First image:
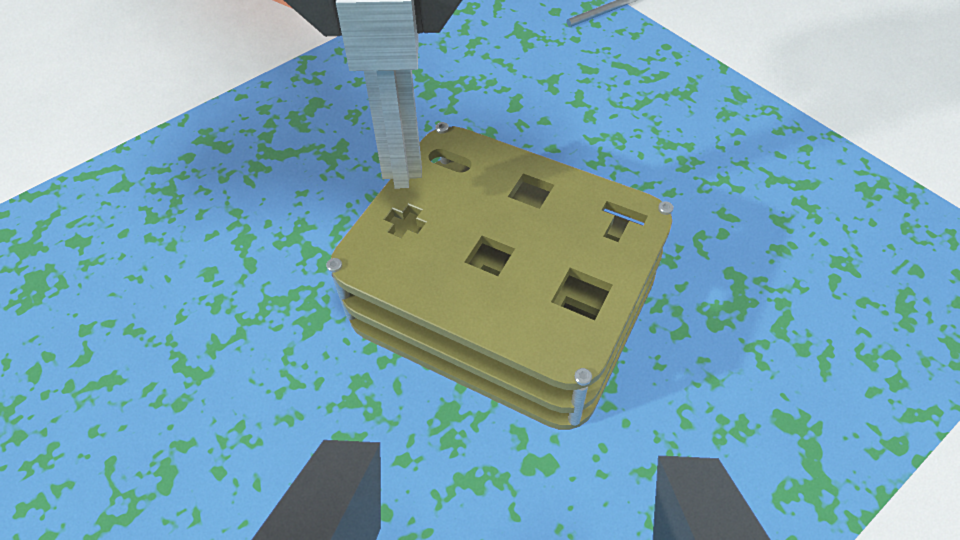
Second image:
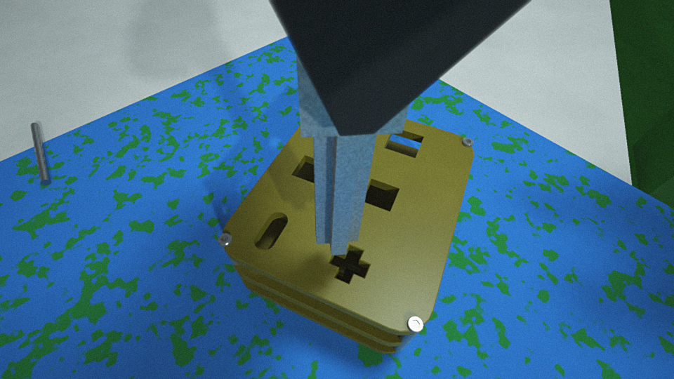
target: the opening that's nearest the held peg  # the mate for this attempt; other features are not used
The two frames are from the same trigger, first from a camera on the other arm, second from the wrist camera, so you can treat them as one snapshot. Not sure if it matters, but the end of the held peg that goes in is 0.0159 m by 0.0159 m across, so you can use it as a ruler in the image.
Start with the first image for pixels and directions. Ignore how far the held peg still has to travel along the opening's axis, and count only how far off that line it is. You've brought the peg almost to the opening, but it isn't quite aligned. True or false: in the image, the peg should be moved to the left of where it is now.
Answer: True
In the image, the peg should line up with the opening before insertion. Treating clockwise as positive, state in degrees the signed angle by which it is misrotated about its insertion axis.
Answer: -29.9°
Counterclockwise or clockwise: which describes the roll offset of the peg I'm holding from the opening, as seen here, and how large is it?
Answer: Counterclockwise, 29.9°.
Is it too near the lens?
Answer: No
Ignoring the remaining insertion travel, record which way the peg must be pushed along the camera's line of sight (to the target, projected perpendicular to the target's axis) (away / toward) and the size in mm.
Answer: Toward, 5.7 mm
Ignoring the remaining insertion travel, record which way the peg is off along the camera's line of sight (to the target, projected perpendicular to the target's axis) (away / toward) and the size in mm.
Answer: Away, 5.7 mm
